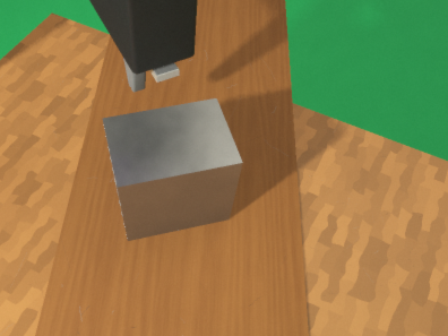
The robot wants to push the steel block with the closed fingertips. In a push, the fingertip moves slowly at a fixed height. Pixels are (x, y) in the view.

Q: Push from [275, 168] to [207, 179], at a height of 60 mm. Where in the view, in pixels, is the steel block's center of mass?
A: [170, 172]

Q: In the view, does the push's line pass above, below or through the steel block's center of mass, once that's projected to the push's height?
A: Below it

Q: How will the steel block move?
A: It slides, and turns clockwise by about 15° (seen from above).
